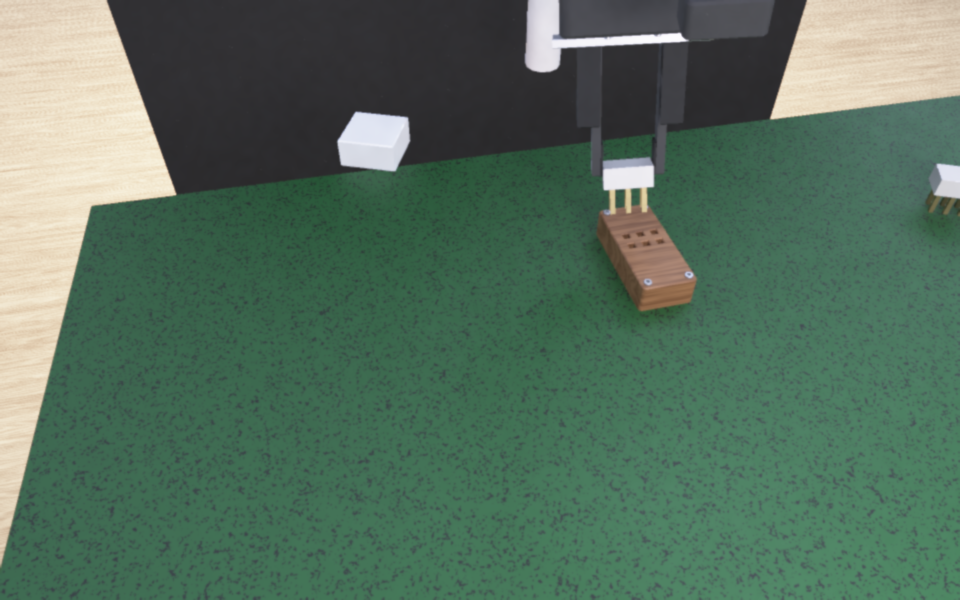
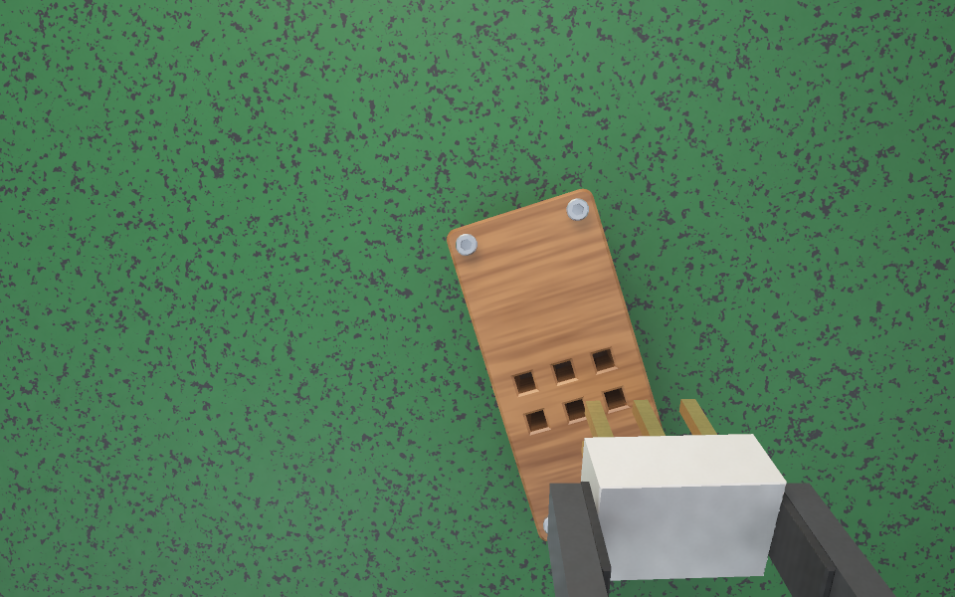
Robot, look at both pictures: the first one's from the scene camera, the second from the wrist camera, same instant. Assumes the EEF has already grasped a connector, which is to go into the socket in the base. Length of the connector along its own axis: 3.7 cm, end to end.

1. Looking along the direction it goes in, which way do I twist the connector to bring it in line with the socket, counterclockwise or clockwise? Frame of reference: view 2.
Twist it 18° counterclockwise.
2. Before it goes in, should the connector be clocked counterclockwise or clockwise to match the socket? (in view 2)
counterclockwise
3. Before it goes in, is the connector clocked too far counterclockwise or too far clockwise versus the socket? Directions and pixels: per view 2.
clockwise
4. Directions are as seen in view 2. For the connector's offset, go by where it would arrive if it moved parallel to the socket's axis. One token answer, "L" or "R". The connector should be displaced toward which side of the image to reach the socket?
L
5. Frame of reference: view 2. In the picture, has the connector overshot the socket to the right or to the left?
It has overshot to the right.
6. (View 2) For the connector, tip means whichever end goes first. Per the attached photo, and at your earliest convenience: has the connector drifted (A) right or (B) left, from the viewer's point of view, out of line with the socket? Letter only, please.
A
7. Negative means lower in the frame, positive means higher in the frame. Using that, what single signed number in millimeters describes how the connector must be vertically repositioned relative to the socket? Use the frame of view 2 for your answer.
+2.6 mm
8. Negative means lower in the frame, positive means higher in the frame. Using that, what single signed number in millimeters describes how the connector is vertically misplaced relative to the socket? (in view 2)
-2.6 mm
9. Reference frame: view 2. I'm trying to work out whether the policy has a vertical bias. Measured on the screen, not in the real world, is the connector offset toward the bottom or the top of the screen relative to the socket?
Bottom
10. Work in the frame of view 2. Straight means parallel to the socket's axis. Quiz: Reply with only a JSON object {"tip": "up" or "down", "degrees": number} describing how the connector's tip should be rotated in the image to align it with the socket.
{"tip": "down", "degrees": 19}
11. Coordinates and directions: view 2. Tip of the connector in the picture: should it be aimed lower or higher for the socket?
lower
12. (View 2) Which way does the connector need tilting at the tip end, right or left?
Right
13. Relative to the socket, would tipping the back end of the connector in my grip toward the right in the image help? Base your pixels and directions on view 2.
No
